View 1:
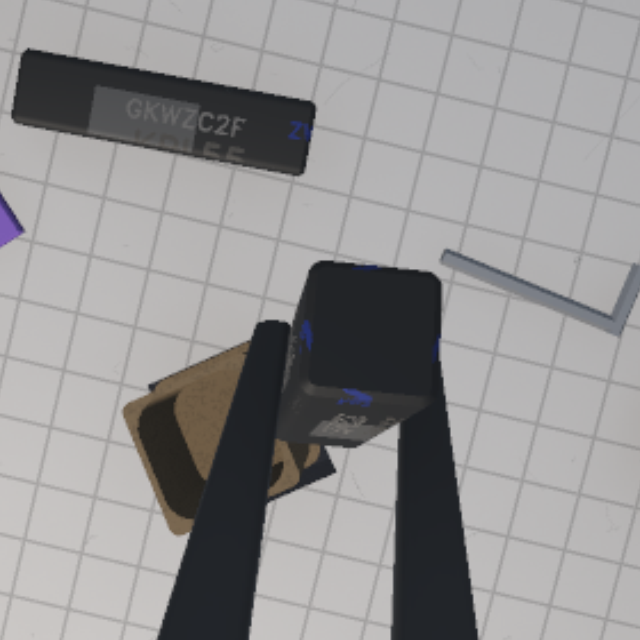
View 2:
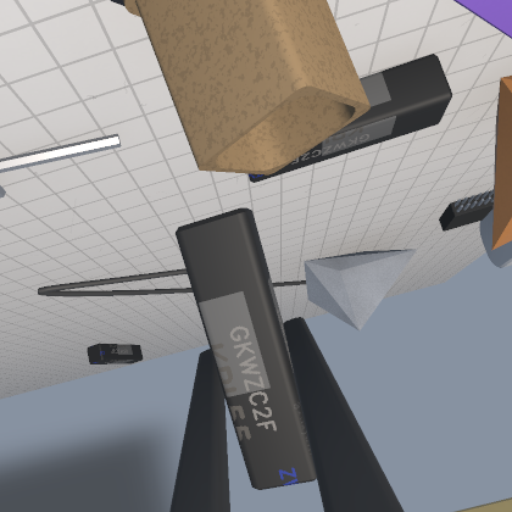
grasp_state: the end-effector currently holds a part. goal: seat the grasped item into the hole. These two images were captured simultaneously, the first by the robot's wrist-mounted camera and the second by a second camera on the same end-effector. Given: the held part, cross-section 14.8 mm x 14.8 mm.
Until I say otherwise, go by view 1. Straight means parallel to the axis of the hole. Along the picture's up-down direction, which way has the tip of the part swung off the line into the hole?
Downward
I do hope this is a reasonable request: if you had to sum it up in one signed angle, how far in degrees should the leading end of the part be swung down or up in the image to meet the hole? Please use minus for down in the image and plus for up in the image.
+12.1°
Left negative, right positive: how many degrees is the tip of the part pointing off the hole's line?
-7.8°
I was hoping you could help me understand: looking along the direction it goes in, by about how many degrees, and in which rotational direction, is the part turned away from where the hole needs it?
29.1° clockwise
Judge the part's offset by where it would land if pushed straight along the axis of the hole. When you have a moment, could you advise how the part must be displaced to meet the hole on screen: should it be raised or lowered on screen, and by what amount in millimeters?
Lowered, 8 mm
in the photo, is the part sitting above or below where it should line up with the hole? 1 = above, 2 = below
1
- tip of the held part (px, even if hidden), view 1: (320, 399)
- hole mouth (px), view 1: (210, 444)
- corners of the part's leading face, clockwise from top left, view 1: (285, 357), (362, 365), (356, 443), (278, 435)
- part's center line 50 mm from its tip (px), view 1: (363, 343)
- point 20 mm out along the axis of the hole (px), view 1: (189, 462)
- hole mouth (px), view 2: (284, 138)
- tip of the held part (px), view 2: (213, 217)
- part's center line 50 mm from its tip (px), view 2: (277, 438)
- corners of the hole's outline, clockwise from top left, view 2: (203, 167), (302, 90), (365, 110), (272, 171)
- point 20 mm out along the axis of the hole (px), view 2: (326, 242)
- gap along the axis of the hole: 5 mm
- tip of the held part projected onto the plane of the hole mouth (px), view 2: (205, 194)
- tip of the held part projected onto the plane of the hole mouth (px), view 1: (321, 397)
